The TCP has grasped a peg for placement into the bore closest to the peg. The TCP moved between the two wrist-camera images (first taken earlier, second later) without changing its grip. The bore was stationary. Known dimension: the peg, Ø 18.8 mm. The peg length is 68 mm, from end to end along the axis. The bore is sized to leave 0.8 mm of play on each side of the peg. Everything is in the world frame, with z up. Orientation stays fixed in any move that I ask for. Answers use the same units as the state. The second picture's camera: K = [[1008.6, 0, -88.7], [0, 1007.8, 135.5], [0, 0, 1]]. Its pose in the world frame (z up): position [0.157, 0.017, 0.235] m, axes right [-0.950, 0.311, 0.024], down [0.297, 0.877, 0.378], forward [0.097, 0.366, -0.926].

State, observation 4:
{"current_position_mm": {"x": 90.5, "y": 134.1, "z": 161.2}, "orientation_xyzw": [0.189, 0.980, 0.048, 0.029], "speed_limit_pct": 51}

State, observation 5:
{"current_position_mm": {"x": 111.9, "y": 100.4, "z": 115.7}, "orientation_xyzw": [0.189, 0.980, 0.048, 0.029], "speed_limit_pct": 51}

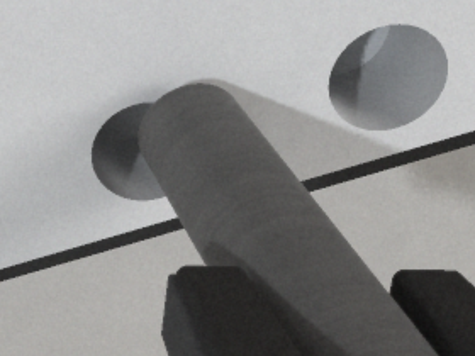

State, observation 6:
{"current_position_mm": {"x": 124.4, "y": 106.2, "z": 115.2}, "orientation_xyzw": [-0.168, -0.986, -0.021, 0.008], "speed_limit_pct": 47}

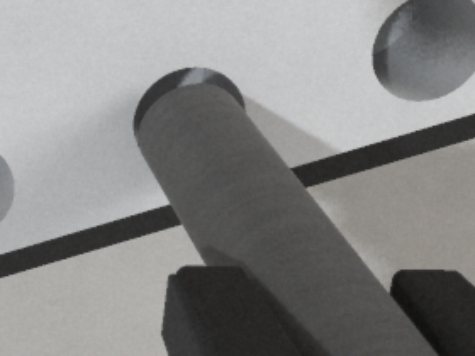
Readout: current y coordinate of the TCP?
106.2 mm
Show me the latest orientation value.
[-0.168, -0.986, -0.021, 0.008]
